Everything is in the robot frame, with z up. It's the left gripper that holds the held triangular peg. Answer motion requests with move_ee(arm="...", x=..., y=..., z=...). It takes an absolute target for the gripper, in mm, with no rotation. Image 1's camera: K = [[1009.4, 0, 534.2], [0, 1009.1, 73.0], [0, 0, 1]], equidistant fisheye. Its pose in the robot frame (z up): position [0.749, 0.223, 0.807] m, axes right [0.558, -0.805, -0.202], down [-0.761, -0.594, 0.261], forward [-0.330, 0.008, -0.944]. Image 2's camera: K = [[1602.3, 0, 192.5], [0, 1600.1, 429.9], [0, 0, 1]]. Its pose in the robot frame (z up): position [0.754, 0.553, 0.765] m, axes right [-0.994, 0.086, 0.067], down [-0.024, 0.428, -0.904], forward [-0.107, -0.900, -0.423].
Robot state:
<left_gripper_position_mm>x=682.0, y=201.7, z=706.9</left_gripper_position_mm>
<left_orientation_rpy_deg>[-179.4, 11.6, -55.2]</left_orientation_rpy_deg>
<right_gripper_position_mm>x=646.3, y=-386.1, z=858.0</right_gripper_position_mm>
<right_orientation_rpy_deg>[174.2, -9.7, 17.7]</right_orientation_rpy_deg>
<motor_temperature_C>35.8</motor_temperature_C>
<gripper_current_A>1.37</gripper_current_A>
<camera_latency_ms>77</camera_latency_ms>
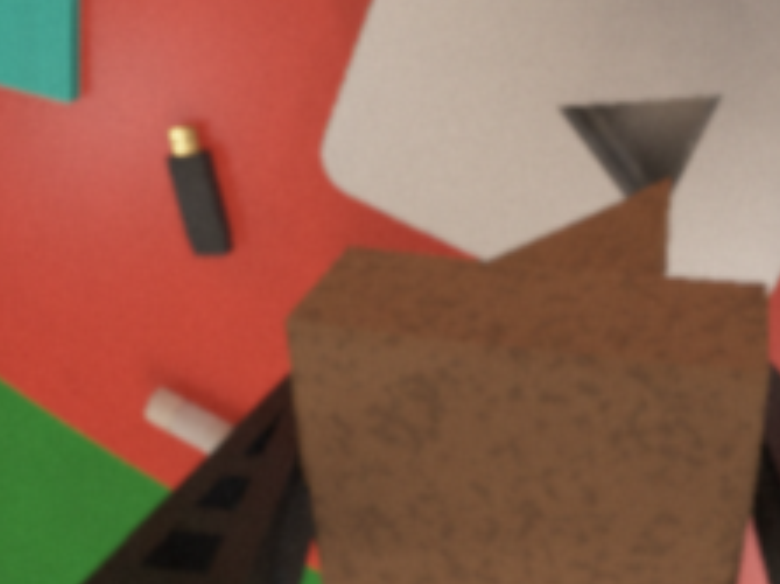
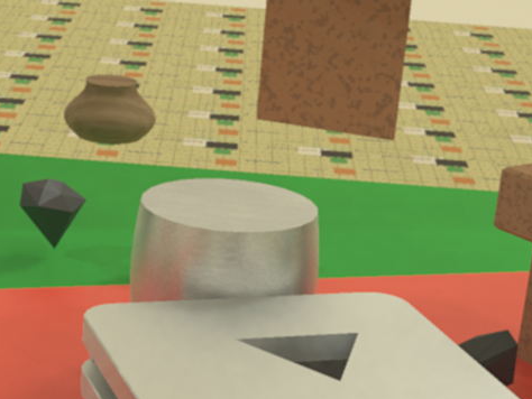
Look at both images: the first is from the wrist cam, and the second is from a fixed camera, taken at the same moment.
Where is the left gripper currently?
x=682.0, y=201.7, z=706.9
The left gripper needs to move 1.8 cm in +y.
move_ee(arm="left", x=682.0, y=219.7, z=706.9)
